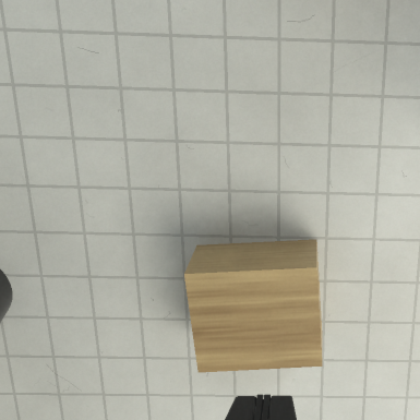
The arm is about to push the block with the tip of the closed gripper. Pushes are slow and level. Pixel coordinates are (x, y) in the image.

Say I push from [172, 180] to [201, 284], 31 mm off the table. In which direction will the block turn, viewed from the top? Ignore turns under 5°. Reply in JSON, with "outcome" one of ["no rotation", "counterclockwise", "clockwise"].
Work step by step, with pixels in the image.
In the image, it goes mostly down.
The center of mass is at [258, 304]. Projected to the push's height, it's at [256, 315].
The push's line passes left of the center of mass.
Pushing down, left of the center of mass, turns it counterclockwise.
Answer: {"outcome": "counterclockwise"}
